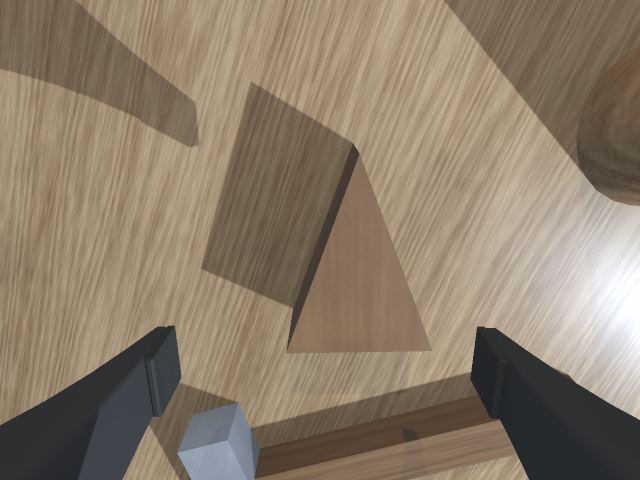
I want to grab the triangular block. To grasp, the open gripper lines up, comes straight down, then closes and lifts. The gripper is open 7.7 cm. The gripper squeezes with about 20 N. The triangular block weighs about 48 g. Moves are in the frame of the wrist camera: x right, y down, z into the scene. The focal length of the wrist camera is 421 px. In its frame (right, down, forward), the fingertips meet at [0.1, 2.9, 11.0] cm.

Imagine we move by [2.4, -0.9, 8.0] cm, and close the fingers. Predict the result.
It's held firmly, and lifts cleanly.

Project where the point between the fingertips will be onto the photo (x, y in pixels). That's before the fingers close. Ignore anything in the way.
[375, 284]

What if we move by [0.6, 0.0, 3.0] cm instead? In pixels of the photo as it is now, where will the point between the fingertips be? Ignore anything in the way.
[341, 327]

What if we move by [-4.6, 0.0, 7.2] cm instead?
[216, 307]
